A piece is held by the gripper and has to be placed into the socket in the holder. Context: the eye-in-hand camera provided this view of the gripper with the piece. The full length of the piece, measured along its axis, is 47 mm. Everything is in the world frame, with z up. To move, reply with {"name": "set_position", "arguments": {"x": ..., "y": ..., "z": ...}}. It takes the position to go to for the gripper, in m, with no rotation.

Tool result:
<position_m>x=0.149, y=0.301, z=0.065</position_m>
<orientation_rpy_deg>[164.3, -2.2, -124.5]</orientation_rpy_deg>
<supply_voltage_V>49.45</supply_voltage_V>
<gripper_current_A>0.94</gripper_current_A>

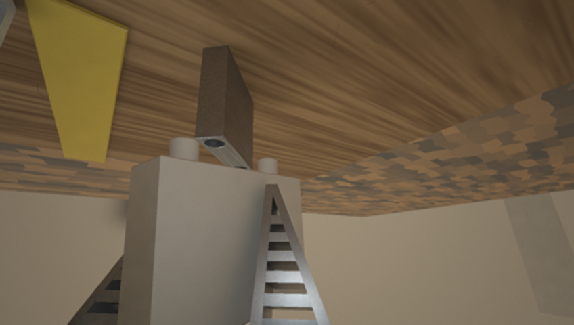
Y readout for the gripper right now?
0.301 m
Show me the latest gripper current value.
0.94 A
